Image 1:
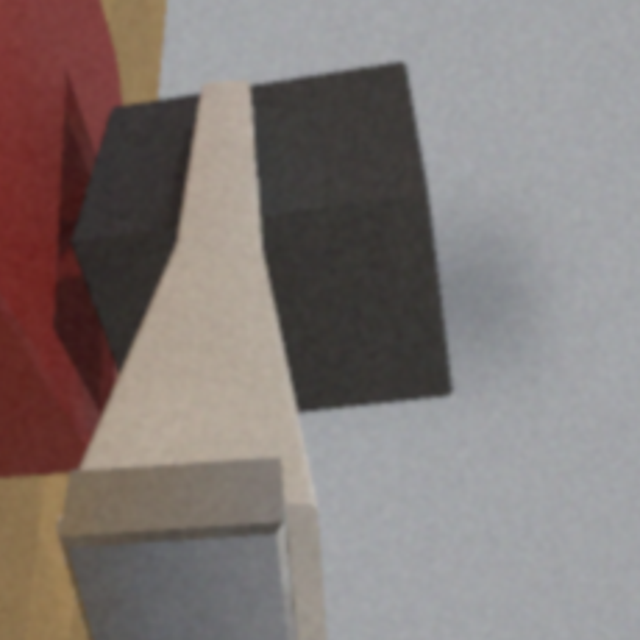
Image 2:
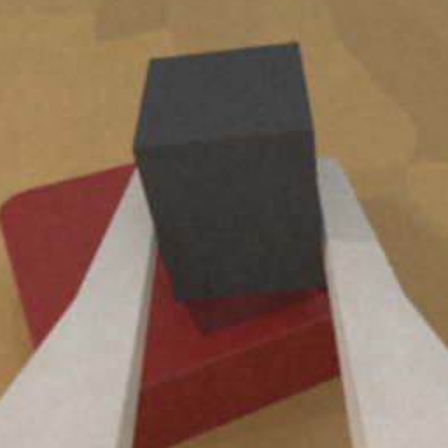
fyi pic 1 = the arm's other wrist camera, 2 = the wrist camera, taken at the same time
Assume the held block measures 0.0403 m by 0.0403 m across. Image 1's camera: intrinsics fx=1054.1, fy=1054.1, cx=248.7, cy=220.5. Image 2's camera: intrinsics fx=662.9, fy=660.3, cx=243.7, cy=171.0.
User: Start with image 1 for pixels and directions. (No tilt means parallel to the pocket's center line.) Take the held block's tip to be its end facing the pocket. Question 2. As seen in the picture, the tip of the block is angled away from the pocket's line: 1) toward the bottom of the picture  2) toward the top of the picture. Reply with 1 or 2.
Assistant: 1

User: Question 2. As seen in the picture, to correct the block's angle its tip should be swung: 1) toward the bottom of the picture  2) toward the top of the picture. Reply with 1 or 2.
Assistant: 2

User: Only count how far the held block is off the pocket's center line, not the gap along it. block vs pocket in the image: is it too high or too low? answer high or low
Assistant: low

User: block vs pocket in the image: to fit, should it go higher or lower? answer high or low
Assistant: high

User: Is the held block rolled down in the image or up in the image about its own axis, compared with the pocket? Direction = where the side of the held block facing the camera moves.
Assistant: Up

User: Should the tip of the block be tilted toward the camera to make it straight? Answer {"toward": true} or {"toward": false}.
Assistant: {"toward": true}
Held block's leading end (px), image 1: [123, 264]
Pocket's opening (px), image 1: [90, 260]
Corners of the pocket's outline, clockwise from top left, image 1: [68, 85], [114, 216], [110, 421], [56, 321]
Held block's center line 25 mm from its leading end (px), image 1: [264, 245]
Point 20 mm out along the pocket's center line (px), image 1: [204, 252]
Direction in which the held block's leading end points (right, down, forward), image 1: [-0.98, 0.14, 0.15]
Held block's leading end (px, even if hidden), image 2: [247, 243]
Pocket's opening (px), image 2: [246, 255]
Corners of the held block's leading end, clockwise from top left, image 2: [185, 206], [308, 193], [322, 287], [177, 301]
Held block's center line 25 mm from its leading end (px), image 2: [237, 177]
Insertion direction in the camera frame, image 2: [0.01, 0.82, 0.58]
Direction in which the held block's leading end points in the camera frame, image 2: [0.12, 0.78, 0.62]
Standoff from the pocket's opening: 6 mm
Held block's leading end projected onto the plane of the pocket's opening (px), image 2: [247, 258]
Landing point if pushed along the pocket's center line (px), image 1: [90, 267]
